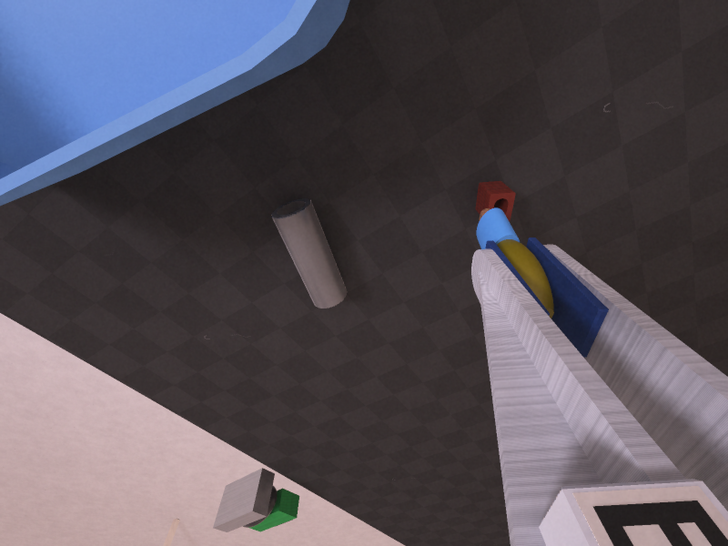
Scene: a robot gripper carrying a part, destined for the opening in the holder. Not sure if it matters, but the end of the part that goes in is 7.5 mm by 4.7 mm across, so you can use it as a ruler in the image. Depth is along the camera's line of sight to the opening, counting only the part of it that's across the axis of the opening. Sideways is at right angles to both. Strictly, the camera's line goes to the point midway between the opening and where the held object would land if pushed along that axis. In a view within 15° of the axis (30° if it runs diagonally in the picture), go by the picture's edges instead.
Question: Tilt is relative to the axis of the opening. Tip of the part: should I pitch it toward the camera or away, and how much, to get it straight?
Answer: Away, 6°

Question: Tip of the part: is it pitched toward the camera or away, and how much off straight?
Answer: Toward, 6°

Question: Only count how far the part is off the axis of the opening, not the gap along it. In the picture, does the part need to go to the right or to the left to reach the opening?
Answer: It needs to go to the right.

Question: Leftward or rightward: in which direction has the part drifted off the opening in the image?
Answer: Leftward

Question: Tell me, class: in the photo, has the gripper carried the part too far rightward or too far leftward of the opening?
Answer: It has carried it too far leftward.

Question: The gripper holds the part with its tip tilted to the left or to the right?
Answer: The tip is tilted to the right.
